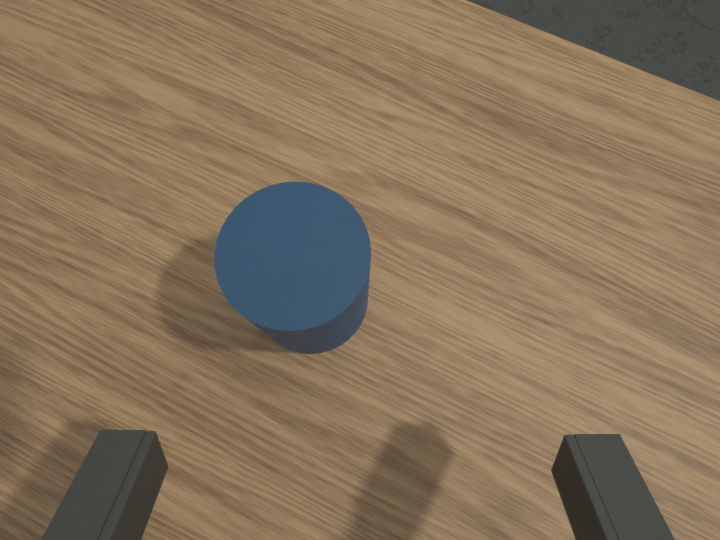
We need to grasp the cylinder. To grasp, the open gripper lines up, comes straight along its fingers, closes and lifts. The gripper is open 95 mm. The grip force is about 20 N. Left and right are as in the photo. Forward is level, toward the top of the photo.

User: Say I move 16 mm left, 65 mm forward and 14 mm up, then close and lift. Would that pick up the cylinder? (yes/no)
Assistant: no

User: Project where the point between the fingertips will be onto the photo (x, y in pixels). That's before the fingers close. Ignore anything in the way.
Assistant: [297, 180]
